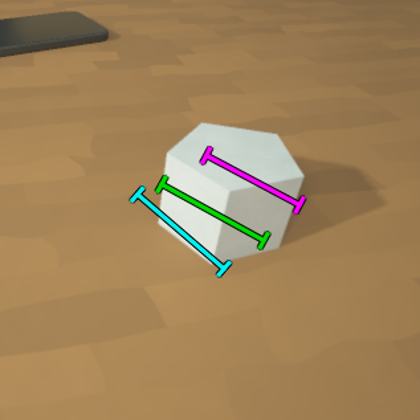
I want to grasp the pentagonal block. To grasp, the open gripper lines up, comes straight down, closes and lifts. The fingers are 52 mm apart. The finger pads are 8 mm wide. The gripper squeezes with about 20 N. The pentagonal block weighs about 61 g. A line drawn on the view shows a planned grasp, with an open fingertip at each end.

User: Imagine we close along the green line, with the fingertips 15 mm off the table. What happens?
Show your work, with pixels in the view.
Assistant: Open fingertips: (161, 184) and (263, 240)
Way in: clear.
The fingers overlap it by 22 mm from their tips.
Width at the pads: 41 mm
Once gripped, the pads press on it about 20° from head-on.
Weight: about 61 g
Center of mass: (226, 190), 12 mm horizontally from the middle of where it's gripped
The pads can hold that.
Answer: It's held firmly, and lifts cleanly.
